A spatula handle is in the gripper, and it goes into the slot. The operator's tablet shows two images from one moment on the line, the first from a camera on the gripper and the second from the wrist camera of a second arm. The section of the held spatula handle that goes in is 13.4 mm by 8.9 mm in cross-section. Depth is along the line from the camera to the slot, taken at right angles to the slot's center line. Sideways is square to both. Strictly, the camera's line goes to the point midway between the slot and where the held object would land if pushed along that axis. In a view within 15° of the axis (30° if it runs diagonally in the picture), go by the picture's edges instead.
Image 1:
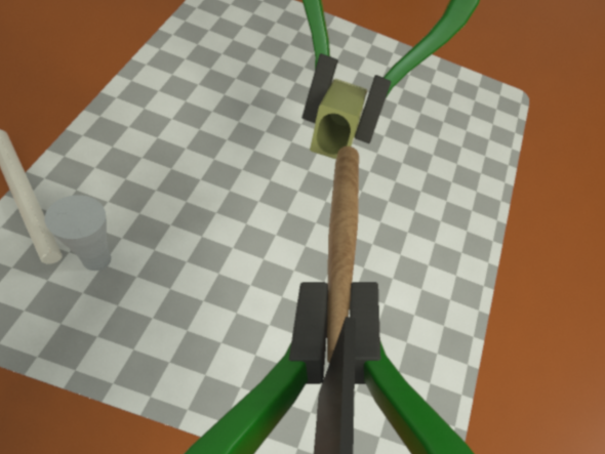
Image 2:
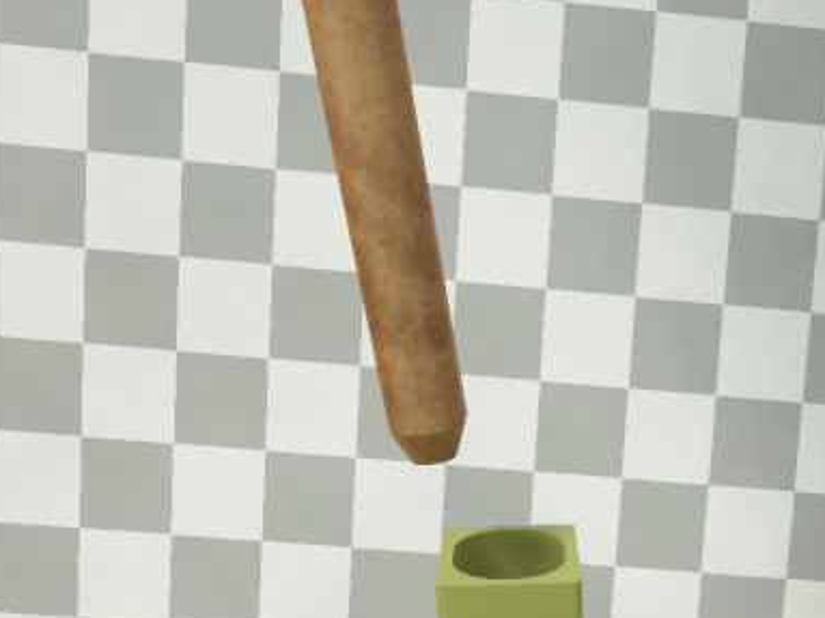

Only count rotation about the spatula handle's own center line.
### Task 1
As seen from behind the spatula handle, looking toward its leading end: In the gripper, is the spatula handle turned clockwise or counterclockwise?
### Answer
Clockwise

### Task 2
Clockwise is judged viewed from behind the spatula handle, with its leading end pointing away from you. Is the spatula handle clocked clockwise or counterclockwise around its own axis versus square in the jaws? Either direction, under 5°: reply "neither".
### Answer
Clockwise

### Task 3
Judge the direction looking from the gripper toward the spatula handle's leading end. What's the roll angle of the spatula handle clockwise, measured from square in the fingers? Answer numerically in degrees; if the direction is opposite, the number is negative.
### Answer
16

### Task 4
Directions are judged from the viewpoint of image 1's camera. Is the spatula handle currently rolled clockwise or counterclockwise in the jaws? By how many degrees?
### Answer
Clockwise, 16°
